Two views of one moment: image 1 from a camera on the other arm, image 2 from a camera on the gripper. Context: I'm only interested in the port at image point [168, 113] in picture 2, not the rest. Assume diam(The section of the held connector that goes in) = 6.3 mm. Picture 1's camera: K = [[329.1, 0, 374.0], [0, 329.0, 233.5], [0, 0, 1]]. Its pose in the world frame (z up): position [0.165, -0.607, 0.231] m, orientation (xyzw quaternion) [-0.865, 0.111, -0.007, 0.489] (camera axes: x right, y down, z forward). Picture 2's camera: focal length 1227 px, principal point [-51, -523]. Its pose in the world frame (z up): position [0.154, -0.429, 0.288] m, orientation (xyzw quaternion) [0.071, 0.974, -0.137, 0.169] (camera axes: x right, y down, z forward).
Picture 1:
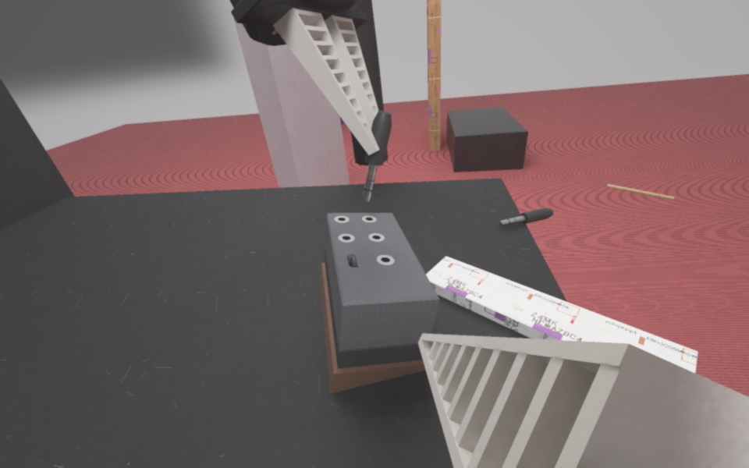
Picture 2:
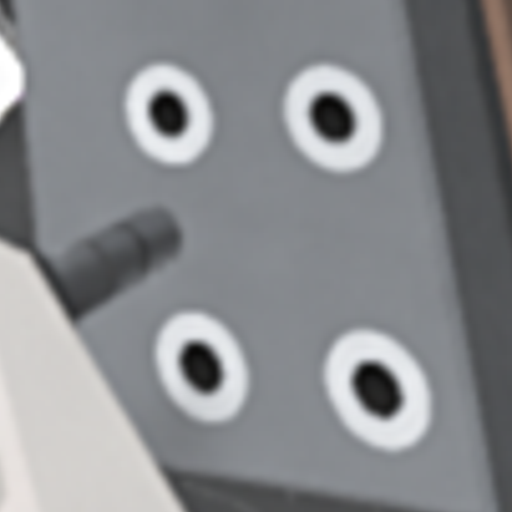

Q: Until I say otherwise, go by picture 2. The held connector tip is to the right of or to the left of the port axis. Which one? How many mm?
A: right, 10.4 mm
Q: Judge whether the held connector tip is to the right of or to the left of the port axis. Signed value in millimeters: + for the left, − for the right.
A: -10.4
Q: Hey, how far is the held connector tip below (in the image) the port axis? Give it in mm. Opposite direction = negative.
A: +5.7
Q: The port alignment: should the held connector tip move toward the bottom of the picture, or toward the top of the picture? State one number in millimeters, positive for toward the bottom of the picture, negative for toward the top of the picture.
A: -5.7
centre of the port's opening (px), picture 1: [376, 237]
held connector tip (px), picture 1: [365, 200]
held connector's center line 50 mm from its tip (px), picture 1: [379, 134]
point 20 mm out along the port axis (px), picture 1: [379, 214]
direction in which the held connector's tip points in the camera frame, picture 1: [-0.21, 0.85, 0.48]
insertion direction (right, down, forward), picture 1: [-0.09, 0.87, 0.49]
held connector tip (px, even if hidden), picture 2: [162, 232]
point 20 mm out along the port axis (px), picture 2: [111, 148]
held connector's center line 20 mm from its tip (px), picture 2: [72, 283]
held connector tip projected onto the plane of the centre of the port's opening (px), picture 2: [240, 169]
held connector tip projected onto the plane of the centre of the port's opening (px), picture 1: [362, 233]
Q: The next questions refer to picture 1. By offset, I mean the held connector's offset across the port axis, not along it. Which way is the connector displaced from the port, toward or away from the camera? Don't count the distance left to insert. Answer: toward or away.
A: away
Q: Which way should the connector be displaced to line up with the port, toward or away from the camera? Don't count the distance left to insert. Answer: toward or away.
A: toward
